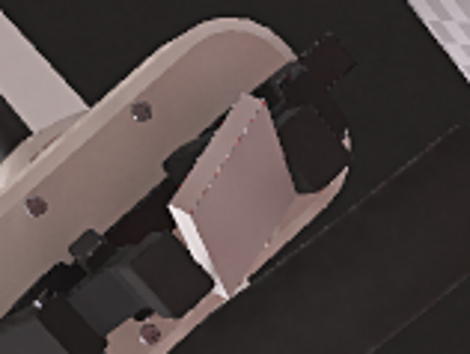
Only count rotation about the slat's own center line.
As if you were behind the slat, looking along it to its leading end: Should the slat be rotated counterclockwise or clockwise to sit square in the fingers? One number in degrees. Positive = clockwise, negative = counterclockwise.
-15
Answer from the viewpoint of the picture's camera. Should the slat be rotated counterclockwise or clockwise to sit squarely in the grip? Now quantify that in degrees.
clockwise, 15°
